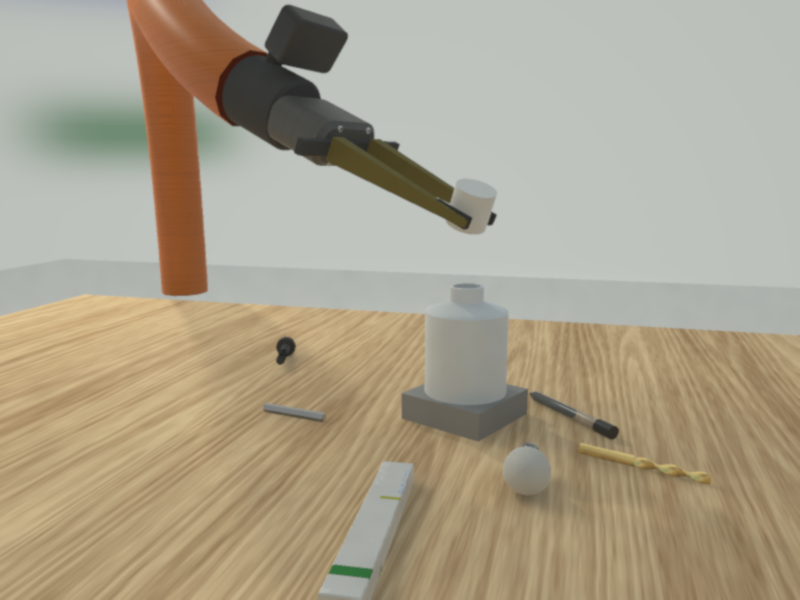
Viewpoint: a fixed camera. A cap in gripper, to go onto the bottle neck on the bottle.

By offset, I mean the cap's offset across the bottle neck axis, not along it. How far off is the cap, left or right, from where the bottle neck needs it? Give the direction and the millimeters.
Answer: 2 mm left

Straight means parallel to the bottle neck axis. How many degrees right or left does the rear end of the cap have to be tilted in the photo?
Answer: 15° left.

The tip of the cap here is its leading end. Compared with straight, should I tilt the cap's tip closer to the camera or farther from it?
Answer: Closer to the camera.
